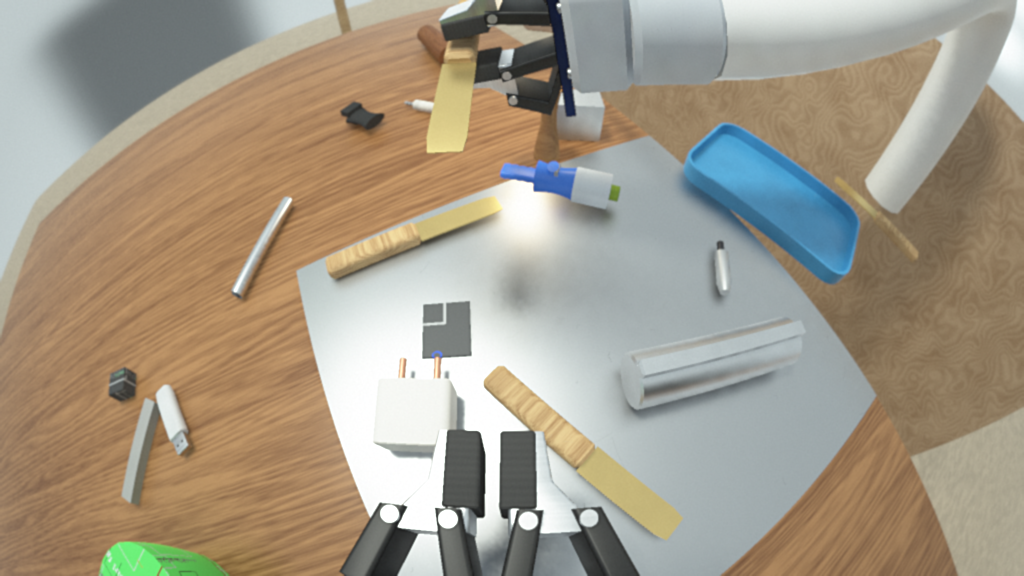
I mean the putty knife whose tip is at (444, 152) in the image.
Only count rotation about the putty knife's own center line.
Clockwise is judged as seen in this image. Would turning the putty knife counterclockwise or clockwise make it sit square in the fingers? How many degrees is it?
11.4° counterclockwise
